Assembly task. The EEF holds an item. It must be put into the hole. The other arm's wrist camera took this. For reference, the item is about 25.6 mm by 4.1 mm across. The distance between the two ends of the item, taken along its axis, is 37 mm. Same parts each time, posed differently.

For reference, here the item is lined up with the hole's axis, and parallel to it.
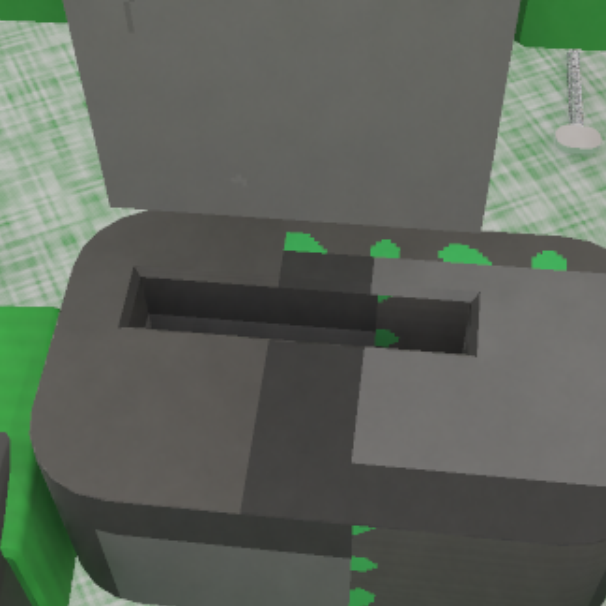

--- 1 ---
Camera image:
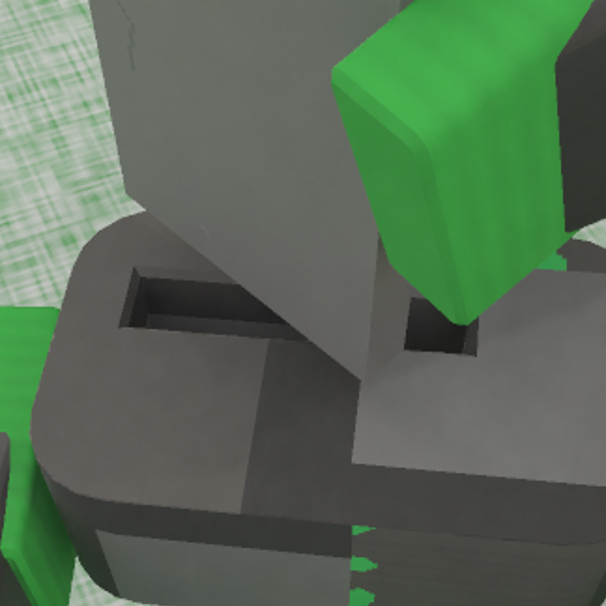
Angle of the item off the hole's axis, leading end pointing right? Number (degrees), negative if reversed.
-1
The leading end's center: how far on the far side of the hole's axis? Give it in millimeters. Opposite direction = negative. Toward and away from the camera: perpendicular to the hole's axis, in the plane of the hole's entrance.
0.5
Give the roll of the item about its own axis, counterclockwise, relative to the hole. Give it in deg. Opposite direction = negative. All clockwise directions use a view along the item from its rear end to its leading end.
-37
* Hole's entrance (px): (299, 309)

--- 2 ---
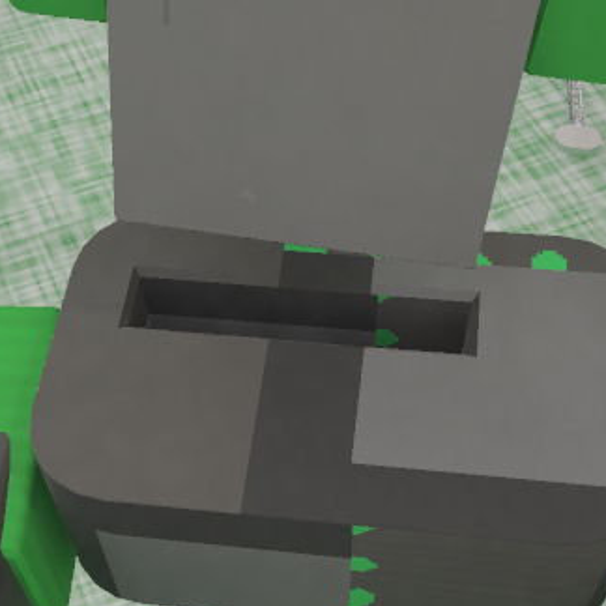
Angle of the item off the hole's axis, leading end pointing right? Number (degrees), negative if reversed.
-6
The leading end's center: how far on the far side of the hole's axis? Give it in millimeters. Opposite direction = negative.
-0.1
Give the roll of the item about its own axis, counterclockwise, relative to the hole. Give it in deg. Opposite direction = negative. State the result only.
-1
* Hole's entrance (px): (299, 309)

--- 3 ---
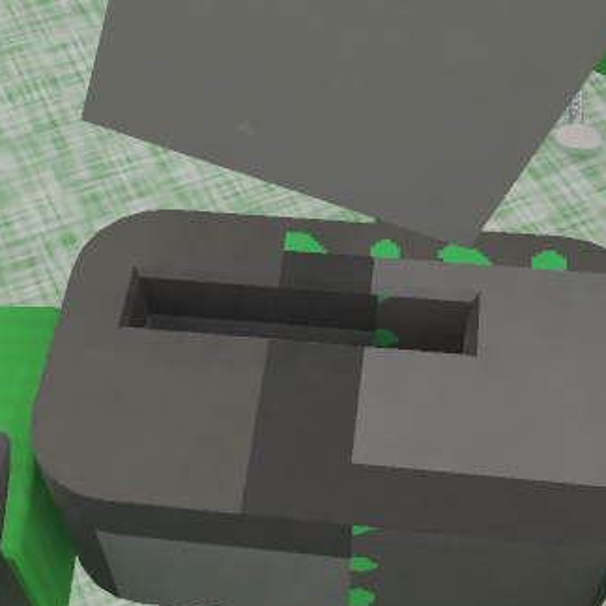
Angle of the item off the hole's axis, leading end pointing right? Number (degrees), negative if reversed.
-20
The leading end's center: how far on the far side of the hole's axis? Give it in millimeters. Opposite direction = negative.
-3.2
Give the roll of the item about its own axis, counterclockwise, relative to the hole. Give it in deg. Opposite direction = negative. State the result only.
0
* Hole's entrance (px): (299, 309)
